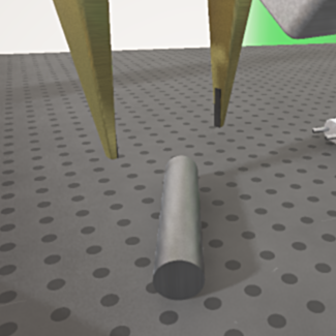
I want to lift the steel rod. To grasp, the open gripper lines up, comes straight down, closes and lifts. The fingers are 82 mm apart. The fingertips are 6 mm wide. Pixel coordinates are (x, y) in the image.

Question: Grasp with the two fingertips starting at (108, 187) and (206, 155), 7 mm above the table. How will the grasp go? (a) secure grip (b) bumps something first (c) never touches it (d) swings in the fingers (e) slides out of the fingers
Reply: c
